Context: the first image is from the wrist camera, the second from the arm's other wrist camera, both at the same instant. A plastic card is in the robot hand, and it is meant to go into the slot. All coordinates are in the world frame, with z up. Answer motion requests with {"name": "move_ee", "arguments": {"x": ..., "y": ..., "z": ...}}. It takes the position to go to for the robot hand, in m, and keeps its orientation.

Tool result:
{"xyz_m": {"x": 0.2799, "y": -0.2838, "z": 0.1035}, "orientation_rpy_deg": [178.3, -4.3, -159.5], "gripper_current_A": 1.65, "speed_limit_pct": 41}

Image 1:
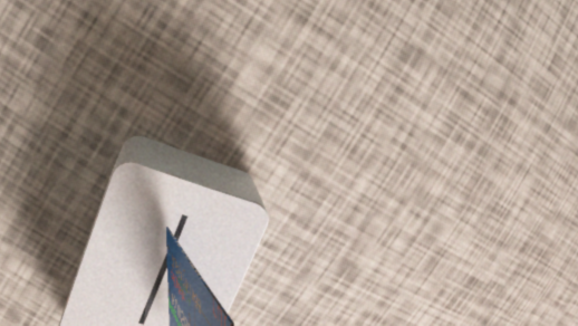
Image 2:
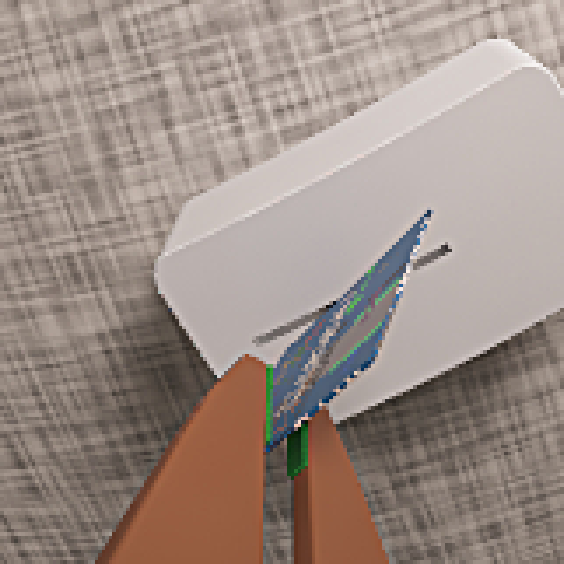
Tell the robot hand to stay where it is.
{"name": "move_ee", "arguments": {"x": 0.2799, "y": -0.2838, "z": 0.1035}}
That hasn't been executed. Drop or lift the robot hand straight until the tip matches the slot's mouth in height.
{"name": "move_ee", "arguments": {"x": 0.2799, "y": -0.2838, "z": 0.0999}}
